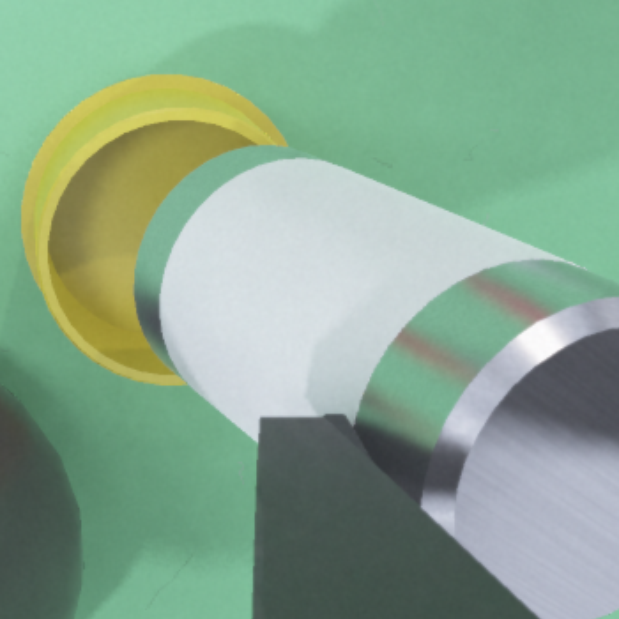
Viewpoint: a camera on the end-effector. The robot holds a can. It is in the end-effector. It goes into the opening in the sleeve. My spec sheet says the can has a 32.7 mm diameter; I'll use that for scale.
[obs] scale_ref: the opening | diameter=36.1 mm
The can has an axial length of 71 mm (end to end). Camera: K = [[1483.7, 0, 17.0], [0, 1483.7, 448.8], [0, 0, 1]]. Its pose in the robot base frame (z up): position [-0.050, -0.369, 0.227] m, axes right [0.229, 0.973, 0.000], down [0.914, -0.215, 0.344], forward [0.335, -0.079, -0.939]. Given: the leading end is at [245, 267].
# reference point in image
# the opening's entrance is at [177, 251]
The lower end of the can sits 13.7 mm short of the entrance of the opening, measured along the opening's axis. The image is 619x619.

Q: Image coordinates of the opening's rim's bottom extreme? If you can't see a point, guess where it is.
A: [172, 375]
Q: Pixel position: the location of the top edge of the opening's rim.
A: [182, 120]
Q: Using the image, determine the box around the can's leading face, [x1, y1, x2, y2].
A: [142, 158, 343, 371]
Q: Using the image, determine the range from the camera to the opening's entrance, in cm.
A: 20.9 cm
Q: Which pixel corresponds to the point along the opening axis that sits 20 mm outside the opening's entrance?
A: [193, 286]
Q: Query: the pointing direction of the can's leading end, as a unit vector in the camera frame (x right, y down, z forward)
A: [-0.30, -0.37, 0.88]
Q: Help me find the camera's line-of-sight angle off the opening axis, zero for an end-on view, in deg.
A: 13.9 deg
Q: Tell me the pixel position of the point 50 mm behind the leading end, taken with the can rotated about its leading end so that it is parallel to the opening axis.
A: [317, 384]
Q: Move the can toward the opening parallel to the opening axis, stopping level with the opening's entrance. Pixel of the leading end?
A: [230, 245]
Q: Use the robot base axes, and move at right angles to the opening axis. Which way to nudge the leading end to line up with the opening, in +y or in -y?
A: -y
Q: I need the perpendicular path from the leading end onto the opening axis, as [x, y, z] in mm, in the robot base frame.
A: [-0.8, -7.4, 0.0]
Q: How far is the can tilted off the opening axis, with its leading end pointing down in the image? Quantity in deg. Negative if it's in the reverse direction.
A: -2.6
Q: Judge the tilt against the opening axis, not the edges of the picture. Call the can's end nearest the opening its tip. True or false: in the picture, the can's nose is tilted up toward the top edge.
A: True
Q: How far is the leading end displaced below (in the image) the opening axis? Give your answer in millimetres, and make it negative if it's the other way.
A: -0.9
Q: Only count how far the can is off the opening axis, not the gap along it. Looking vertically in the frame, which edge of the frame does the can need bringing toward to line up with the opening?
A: The bottom edge
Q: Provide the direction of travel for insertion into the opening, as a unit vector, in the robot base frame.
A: [0.00, 0.00, -1.00]
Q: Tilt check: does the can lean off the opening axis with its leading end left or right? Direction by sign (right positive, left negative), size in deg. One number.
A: -17.4
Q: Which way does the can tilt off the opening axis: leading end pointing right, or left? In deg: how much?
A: left, 17.4 deg
